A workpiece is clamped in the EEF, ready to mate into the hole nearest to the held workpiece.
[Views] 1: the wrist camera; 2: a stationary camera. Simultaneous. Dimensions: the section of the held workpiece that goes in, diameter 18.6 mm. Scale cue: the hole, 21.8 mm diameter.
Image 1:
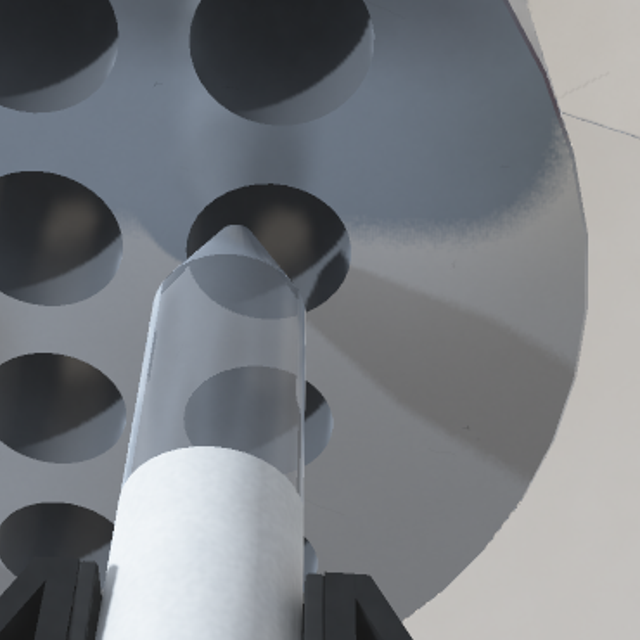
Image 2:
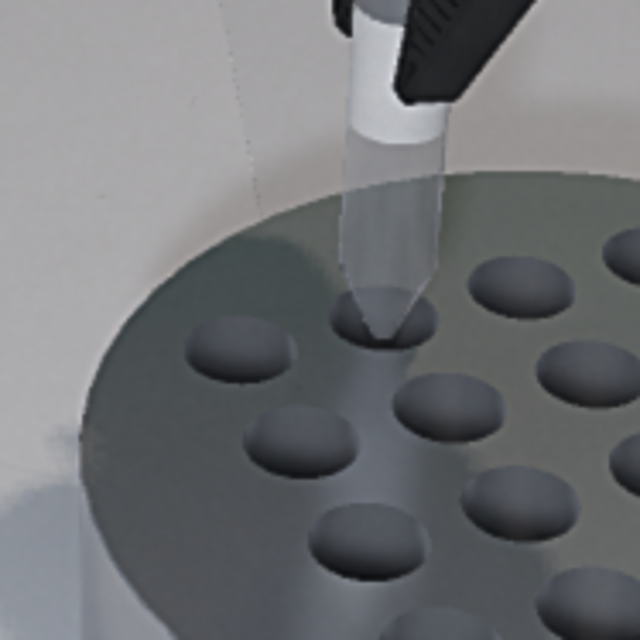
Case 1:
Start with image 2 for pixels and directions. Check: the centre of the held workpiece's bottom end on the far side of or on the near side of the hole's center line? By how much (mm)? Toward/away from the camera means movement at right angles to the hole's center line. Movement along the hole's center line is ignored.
Near side, 4.8 mm
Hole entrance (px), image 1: (268, 253)
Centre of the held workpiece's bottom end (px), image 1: (236, 239)
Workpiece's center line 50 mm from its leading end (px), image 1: (210, 520)
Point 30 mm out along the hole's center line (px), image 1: (260, 405)
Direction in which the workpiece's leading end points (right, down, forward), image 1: [0.08, -0.59, 0.80]
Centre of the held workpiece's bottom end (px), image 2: (382, 332)
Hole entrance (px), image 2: (383, 317)
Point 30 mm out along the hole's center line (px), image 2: (392, 189)
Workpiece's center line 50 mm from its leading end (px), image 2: (398, 112)
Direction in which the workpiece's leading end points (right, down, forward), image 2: [-0.07, 0.80, 0.60]
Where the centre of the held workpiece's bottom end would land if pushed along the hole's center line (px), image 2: (382, 332)
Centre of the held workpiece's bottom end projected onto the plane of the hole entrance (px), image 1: (236, 238)
